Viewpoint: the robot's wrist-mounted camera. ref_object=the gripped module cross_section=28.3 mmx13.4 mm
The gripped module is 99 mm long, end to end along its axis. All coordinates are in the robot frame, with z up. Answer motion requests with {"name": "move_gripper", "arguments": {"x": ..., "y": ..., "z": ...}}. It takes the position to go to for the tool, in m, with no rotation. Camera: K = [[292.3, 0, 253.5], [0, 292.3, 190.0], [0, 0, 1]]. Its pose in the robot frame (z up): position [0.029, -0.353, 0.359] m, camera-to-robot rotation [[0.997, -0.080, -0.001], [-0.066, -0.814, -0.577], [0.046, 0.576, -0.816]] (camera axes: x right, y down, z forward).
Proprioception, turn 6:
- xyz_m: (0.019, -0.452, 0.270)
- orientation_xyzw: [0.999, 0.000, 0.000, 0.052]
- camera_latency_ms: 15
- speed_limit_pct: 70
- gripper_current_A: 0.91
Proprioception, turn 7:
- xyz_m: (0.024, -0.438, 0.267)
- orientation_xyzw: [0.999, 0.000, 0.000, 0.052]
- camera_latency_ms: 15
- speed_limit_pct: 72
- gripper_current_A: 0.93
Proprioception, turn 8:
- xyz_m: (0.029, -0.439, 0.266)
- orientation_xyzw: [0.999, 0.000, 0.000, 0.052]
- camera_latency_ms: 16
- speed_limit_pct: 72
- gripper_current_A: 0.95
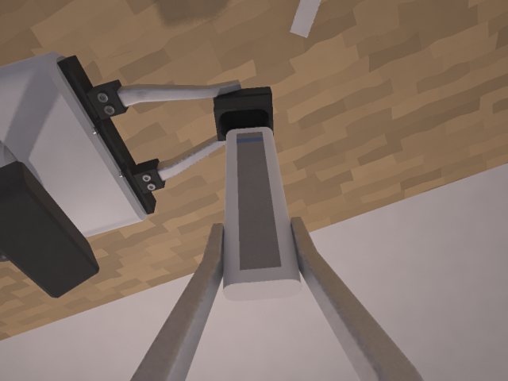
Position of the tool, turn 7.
(0.024, -0.438, 0.267)
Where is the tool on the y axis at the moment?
-0.439 m
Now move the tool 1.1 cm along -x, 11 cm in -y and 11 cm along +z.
{"name": "move_gripper", "arguments": {"x": 0.018, "y": -0.549, "z": 0.376}}
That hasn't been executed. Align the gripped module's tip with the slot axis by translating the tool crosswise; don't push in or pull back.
{"name": "move_gripper", "arguments": {"x": 0.026, "y": -0.435, "z": 0.266}}
